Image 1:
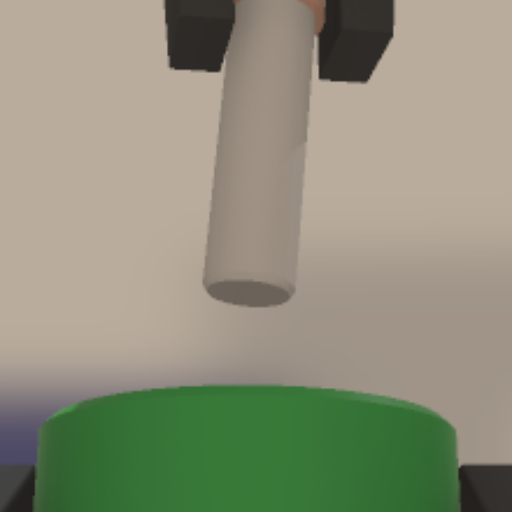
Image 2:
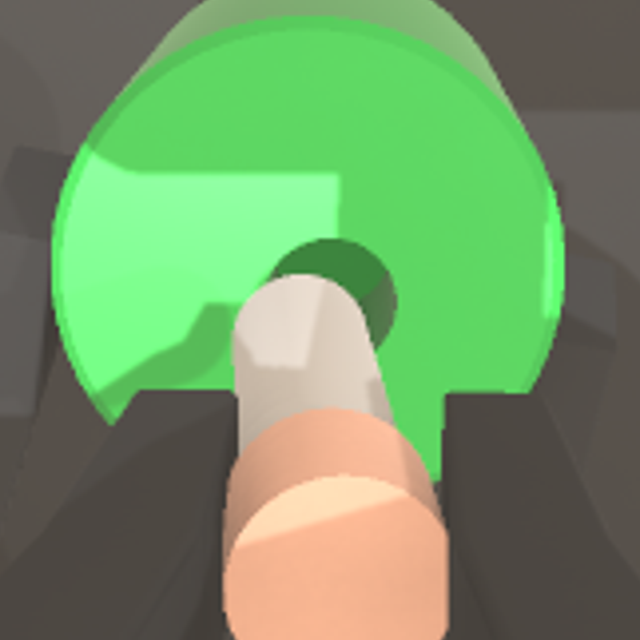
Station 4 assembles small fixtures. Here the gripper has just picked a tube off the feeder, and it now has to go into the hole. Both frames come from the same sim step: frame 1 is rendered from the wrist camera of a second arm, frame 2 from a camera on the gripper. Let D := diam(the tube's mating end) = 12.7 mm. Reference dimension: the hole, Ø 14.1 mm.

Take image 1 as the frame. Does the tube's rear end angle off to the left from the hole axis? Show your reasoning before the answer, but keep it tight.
Tip at (248, 294)
30 mm back along its center line: (265, 97)
If it were straight, that would be at (250, 96)
The difference has a component of 15.7 px to the right
At about 6.91 px/mm, that's 15.7 / 6.91 = 2.3 mm
Its rear end leans asin(2.3 / 30) = 4° that way, so its tip points to the left
Final answer: no
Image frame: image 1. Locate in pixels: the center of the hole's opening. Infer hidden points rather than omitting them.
(269, 425)
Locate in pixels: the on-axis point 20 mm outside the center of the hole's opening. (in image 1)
(270, 278)
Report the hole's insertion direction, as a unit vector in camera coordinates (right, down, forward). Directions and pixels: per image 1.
[0.00, 0.95, -0.32]
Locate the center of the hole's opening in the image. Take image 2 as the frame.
(330, 303)
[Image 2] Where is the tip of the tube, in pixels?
(299, 336)
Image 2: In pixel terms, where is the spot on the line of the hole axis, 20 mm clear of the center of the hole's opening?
(327, 359)
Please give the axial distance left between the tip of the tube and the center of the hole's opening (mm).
18.2 mm
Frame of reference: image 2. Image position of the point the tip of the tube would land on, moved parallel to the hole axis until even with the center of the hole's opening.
(304, 287)
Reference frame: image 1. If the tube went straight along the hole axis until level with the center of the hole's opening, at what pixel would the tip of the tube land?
(247, 426)
